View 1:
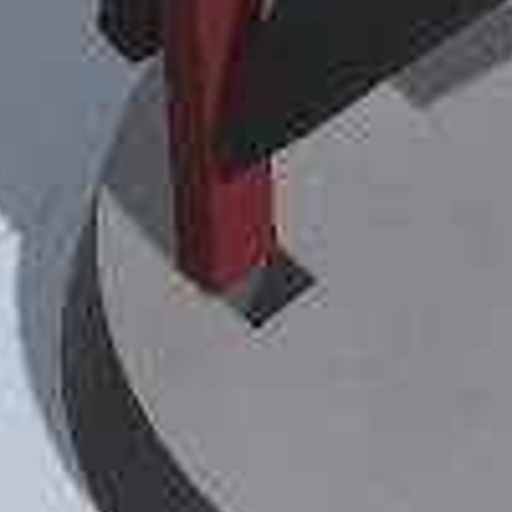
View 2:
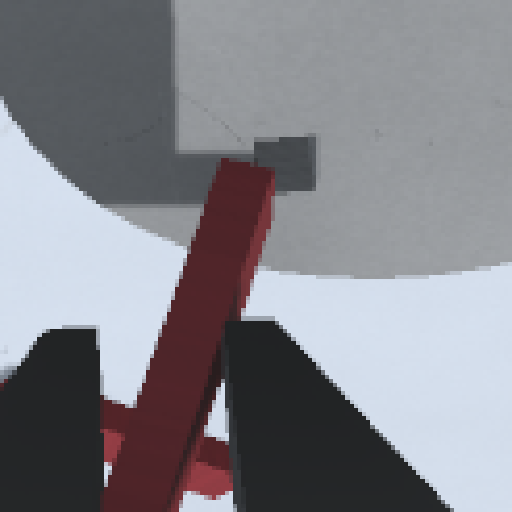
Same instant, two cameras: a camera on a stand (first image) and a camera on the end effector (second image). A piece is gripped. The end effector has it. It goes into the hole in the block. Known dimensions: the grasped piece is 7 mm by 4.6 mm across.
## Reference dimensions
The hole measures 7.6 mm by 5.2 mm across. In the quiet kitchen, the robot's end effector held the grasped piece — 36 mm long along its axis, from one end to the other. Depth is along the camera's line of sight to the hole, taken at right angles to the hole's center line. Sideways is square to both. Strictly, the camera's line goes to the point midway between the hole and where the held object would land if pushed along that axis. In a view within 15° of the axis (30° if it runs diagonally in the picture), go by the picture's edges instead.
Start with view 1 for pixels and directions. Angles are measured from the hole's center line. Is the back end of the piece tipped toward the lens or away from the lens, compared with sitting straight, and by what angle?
Away from the lens, 9°
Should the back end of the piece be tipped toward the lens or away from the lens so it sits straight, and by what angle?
Toward the lens, 9°
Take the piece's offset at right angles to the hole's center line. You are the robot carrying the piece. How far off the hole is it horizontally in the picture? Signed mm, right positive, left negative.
-3.6 mm
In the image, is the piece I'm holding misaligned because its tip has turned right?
Yes
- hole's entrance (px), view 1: (264, 284)
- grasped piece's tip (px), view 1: (227, 261)
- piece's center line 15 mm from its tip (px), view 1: (219, 127)
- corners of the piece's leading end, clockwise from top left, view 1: (177, 271), (237, 227), (276, 251), (216, 296)
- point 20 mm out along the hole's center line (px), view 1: (314, 150)
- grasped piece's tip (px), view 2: (247, 188)
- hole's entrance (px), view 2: (285, 166)
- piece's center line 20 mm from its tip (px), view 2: (182, 383)
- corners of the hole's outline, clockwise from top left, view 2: (254, 141), (317, 136), (315, 191), (255, 196)
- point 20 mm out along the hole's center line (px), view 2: (311, 366)
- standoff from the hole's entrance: 0.9 mm
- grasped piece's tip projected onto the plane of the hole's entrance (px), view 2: (246, 179)
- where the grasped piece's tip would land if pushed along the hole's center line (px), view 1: (224, 267)
